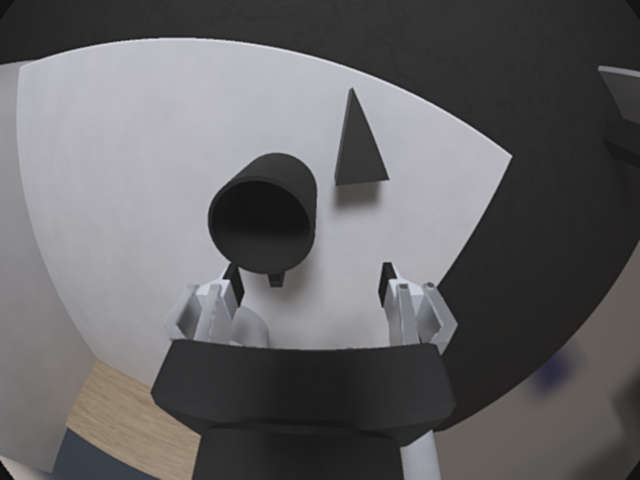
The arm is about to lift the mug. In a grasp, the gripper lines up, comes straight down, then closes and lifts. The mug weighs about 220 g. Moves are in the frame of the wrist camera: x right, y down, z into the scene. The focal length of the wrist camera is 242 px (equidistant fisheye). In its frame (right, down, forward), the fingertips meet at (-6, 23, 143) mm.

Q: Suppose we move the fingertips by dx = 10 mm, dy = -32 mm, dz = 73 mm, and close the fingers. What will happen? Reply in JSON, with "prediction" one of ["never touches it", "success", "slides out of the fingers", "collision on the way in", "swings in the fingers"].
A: {"prediction": "success"}

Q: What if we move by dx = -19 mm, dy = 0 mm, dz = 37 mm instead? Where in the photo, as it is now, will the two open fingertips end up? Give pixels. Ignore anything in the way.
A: (233, 270) and (342, 270)

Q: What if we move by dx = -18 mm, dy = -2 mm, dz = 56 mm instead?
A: (242, 264) and (342, 264)

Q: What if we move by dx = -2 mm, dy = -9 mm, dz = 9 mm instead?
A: (243, 262) and (374, 261)

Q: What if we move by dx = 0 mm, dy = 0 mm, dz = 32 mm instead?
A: (255, 271) and (369, 270)

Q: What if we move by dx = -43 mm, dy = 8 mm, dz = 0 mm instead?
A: (184, 286) and (309, 290)

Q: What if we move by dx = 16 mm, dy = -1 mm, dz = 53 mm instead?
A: (280, 267) and (383, 266)

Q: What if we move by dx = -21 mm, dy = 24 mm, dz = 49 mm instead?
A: (237, 296) and (338, 297)

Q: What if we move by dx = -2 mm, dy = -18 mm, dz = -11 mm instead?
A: (231, 250) and (381, 249)
